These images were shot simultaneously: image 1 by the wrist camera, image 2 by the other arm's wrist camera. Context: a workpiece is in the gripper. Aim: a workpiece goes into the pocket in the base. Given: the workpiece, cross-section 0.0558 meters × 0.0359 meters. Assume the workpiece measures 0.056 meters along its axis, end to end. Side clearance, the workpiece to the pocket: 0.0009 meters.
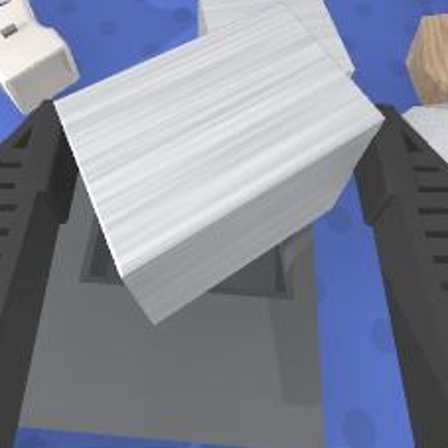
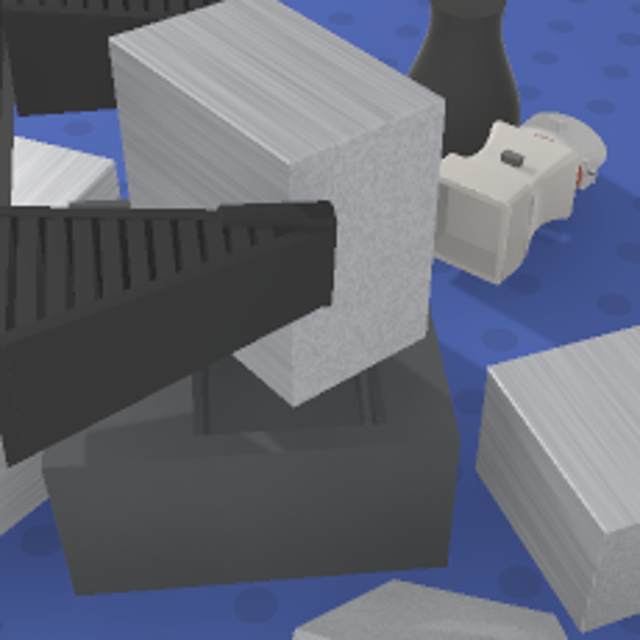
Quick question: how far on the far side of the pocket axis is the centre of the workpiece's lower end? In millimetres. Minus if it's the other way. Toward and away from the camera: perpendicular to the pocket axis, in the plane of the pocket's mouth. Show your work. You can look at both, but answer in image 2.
Image 2: leading end at [279, 306], pocket at [282, 336]
Image 1: leading end at [216, 202], pocket at [193, 214]
Let g be the gap along the axis, d the offset away from image 2's camera, and s the offset to the right in image 2
s ≈ -0.2 mm
In image 2 it looks 6.5 mm out along the axis: 0.76 g + 0.65 d = 6.5
In image 1 it looks 6.8 mm across the axis (right is positive): -0.98 d + 0.19 s = 6.8
Solving: g = 14.5 mm, d = -7.0 mm
Answer: -7.0
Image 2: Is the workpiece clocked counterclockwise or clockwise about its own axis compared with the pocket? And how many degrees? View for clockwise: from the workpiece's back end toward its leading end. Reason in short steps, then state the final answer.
Across its leading end, its midline runs from [214, 338] to [341, 277]
Matched to the pocket, that would run from [199, 310] to [359, 303]
So it's rolled about 34° counterclockwise
Answer: 34° counterclockwise
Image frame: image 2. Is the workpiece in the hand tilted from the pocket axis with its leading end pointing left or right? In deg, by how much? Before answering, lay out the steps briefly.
Leading end at [279, 306]
50 mm back along its center line: [273, 96]
If it were straight, that would be at [270, 98]
The difference has a component of 3.4 px right
At about 5.32 px/mm, that's 3.4 / 5.32 = 0.6 mm
Its back end leans asin(0.6 / 50) = 1° that way, so its leading end points left
Answer: 1° left
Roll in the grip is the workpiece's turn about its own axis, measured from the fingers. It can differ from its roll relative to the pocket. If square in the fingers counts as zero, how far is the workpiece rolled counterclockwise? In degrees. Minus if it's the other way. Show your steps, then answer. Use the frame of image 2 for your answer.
Across its leading end, its midline runs from [214, 338] to [341, 277]
Square in the fingers, that would run from [199, 313] to [358, 299]
So it's rolled about 30° counterclockwise
Answer: 30
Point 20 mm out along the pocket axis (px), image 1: [192, 192]
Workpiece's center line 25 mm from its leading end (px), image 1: [217, 169]
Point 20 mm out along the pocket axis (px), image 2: [279, 266]
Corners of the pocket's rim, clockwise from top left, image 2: [198, 265], [350, 257], [377, 417], [202, 428]
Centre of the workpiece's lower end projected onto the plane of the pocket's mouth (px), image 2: [282, 356]
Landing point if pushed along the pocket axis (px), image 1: [215, 217]
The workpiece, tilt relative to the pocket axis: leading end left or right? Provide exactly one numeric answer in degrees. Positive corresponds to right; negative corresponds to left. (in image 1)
1
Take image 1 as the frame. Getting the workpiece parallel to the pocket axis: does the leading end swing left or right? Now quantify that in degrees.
1° left
